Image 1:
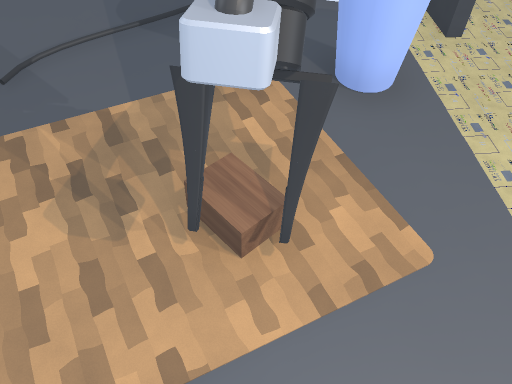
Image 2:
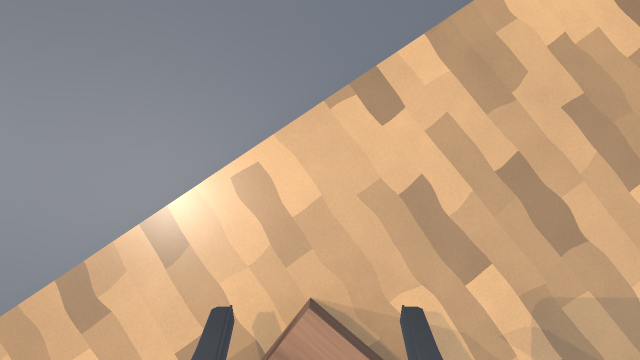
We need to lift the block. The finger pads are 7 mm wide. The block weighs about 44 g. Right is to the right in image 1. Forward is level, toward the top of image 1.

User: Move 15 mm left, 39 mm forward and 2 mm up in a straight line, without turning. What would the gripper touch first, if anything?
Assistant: The block
